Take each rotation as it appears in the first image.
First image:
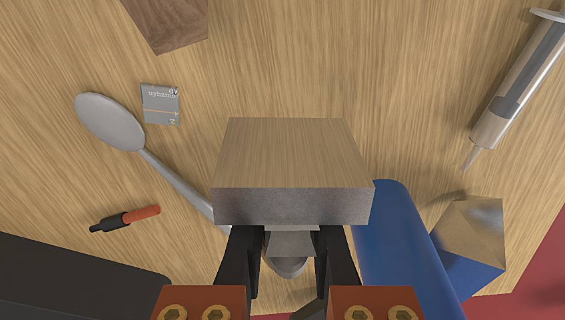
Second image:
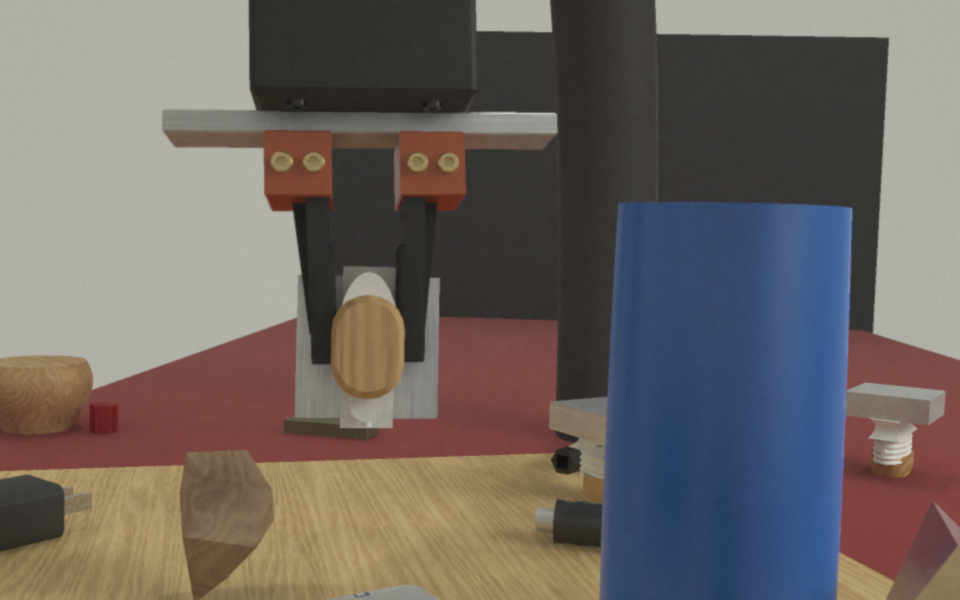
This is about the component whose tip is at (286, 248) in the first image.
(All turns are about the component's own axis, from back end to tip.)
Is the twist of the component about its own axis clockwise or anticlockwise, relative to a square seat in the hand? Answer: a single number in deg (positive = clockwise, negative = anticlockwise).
-2.1
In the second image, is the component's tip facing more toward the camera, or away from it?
Toward
